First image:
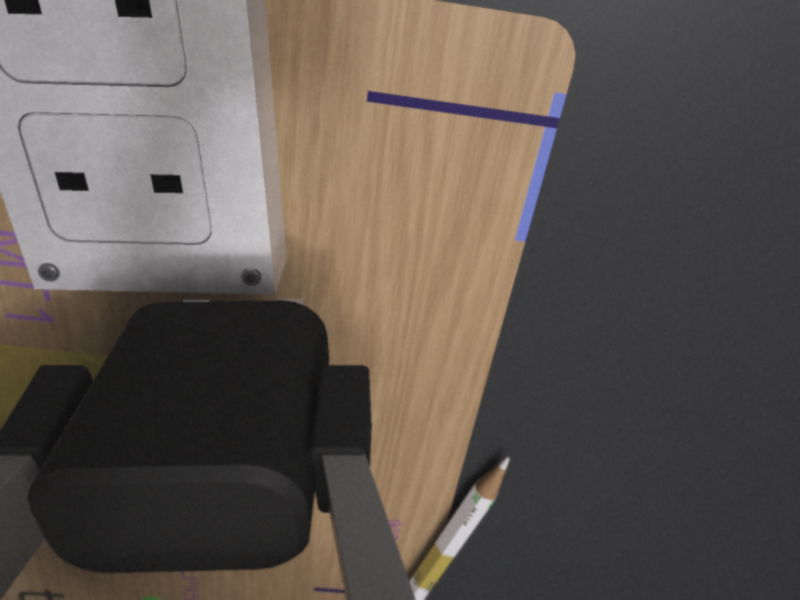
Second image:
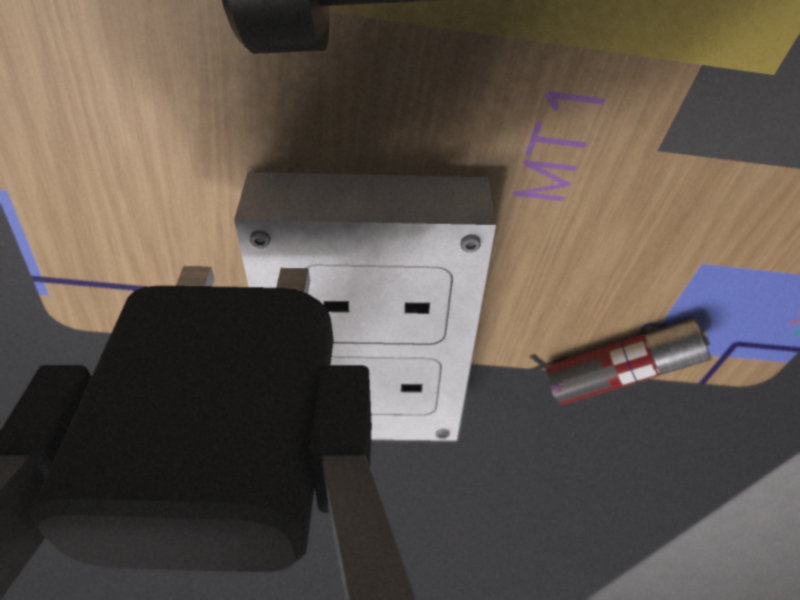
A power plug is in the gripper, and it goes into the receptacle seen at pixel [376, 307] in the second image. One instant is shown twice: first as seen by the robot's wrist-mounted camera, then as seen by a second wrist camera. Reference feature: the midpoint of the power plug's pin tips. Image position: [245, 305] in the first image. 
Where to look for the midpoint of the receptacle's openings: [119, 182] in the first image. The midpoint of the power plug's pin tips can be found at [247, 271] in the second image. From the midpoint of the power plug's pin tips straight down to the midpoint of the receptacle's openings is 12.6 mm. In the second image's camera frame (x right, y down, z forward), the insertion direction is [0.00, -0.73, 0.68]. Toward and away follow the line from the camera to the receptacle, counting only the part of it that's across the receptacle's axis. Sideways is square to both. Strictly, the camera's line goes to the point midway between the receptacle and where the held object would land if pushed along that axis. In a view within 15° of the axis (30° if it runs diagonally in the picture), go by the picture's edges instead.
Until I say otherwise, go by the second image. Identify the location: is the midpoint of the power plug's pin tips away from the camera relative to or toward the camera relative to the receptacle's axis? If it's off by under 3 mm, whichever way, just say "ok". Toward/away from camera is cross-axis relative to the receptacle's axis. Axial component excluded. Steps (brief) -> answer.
The second image: tip at [247, 271], receptacle at [376, 307]
The first image: tip at [245, 305], receptacle at [119, 182]
Let g be the gap along the axis, d the offset away from the second image's camera, and s the offset to the right in the second image
s ≈ -32.6 mm
In the second image it looks -7.1 mm out along the axis: 0.74 g + 0.67 d + 0.09 s = -7.1
In the first image it looks 2.6 mm out along the axis: 0.53 g - 0.65 d + 0.54 s = 2.6
Solving: g = 13.0 mm, d = -20.5 mm
Answer: toward

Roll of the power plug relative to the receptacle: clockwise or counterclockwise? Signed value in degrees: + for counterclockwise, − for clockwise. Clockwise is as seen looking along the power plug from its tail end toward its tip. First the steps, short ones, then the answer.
Across its tip, its midline runs from [186, 270] to [309, 273]
Matched to the receptacle, that would run from [185, 269] to [309, 274]
So it's rolled about 1° counterclockwise
Answer: 1

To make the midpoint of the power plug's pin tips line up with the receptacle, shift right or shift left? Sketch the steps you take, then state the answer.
Tip at [247, 271], receptacle at [376, 307]
Gap along the axis ≈ 12.6 mm
Pushed straight in, it lands at [256, 235]
Its miss has a component of 127.8 px left
Scale that way ≈ 3.92 px/mm
Offset = 127.8 / 3.92 = 32.6 mm
Answer: right

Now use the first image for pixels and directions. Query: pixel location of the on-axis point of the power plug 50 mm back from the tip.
[191, 468]

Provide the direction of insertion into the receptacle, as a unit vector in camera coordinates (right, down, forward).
[0.00, -0.54, 0.84]

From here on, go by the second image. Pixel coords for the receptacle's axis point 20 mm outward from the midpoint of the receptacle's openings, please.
[374, 366]

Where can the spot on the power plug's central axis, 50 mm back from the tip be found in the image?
[191, 474]

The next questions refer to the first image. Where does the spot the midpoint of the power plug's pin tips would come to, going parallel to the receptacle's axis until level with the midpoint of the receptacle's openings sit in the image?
[255, 278]

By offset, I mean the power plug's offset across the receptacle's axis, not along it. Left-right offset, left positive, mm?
-38.3 mm

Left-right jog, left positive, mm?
38.3 mm
